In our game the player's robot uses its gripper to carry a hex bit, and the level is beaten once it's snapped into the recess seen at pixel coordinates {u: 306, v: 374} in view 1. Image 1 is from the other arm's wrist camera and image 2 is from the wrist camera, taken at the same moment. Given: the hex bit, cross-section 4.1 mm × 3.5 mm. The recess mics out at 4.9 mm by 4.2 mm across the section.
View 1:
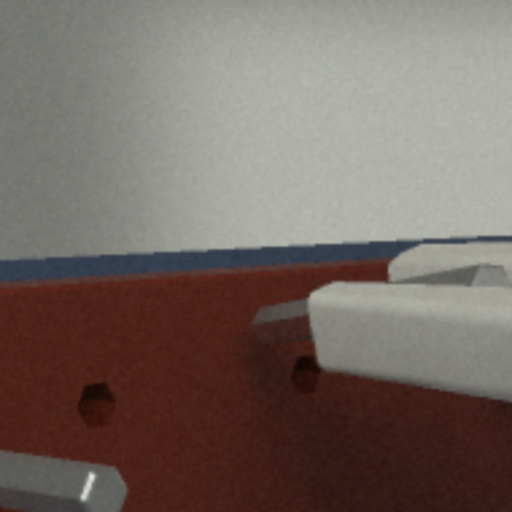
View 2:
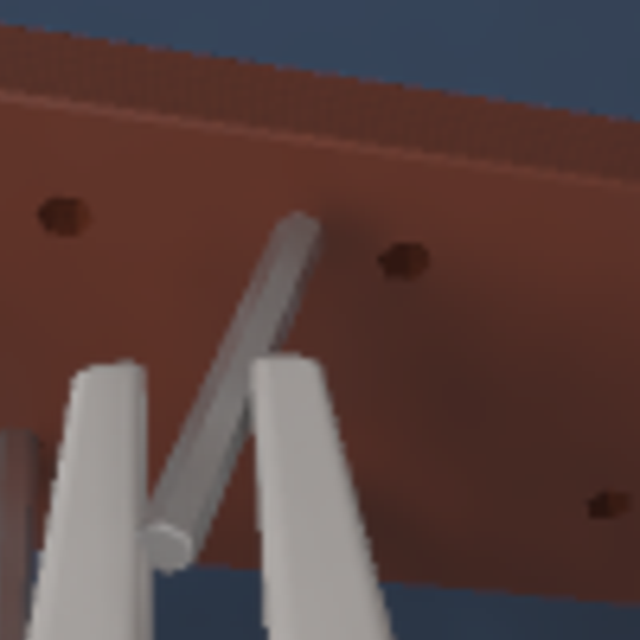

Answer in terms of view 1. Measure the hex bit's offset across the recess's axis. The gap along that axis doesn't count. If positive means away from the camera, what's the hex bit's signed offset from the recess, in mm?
-11.8 mm
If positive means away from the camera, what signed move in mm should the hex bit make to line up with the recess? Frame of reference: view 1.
+11.8 mm
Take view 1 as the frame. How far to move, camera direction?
11.8 mm away from the camera.
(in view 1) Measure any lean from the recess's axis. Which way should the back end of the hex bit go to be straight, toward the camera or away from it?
Away from the camera, by 20°.
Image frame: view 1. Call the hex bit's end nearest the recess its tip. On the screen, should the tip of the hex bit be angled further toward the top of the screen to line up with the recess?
Yes
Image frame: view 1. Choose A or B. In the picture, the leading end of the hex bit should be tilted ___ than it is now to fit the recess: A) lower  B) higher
B
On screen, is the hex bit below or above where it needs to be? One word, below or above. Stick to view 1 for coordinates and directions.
above
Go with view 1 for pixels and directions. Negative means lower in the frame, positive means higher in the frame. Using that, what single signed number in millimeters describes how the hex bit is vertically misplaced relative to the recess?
+4.8 mm
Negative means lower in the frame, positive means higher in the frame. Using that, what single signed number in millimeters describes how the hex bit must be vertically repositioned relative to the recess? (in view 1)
-4.8 mm
